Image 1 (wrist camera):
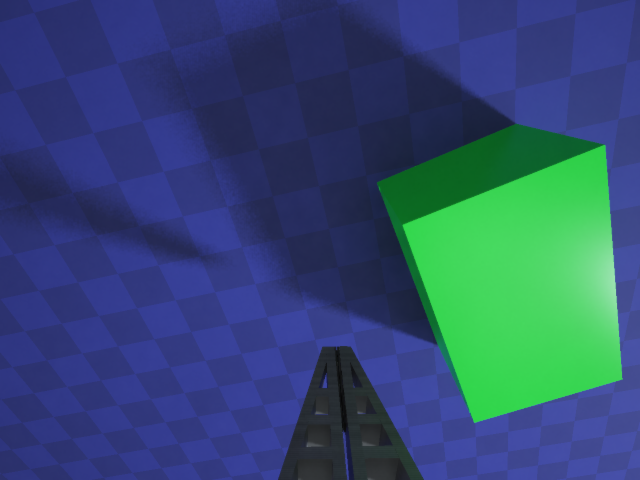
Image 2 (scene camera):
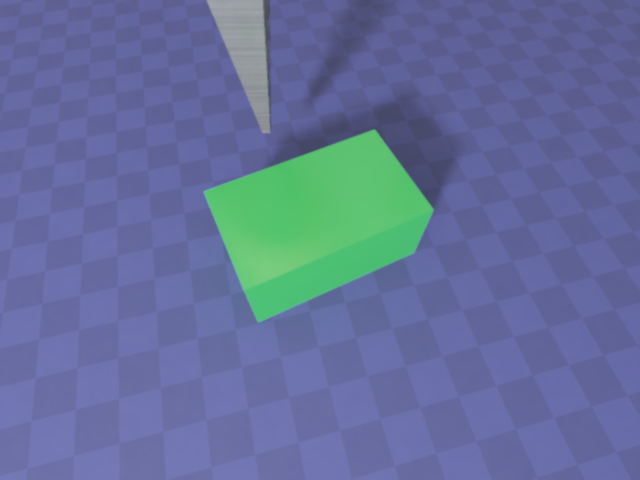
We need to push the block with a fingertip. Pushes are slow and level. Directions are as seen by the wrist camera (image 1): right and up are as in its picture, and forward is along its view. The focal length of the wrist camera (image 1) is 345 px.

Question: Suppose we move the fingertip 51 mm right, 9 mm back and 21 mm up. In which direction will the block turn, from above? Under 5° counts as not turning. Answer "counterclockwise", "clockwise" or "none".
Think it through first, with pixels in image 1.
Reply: The push goes from [336, 350] to [474, 301].
In image 1, it goes mostly right.
The center of mass is at [494, 277]. Projected to the push's height, it's at [507, 290].
The push's line passes through the center of mass.
Pushing right, through the center of mass, slides it with almost no turn.
Answer: none

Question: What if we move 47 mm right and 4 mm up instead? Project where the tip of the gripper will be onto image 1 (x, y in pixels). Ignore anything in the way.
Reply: [454, 341]

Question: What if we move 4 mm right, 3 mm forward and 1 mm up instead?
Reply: [345, 346]
